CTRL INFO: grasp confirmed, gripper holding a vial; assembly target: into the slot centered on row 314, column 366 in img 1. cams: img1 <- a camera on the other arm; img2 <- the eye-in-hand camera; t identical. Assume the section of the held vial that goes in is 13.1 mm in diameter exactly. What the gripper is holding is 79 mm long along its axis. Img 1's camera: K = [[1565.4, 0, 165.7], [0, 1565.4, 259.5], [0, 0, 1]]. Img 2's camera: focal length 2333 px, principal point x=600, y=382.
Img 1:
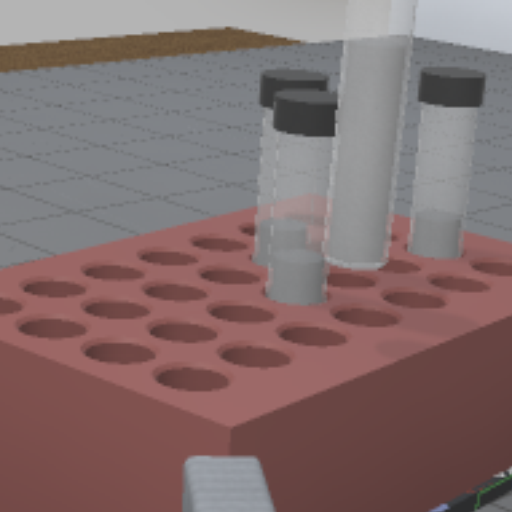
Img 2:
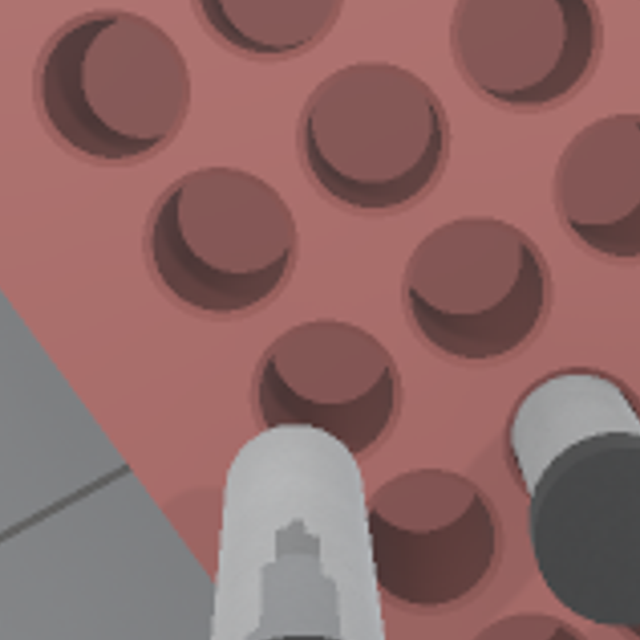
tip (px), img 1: x=354, y=262
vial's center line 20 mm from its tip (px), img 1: x=364, y=164
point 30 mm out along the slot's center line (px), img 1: x=378, y=178
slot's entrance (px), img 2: x=429, y=542
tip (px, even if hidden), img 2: x=294, y=489
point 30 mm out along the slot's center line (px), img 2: x=438, y=617
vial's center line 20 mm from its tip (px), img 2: x=295, y=543
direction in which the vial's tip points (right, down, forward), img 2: [-0.13, -0.19, 0.97]
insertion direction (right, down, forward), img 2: [-0.10, -0.16, 0.98]
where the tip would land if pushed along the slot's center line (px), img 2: x=298, y=457
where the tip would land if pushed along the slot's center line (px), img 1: x=347, y=337
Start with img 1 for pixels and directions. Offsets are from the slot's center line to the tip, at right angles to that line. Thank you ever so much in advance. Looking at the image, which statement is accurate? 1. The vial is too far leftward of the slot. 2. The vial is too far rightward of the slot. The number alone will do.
1
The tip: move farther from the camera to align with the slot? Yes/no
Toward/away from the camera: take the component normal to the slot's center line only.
yes
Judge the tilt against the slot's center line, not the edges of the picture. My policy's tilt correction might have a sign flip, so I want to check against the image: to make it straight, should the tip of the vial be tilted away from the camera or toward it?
The tip should be tilted away from the camera.
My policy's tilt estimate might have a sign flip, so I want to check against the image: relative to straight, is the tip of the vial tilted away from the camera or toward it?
The tip is tilted toward the camera.
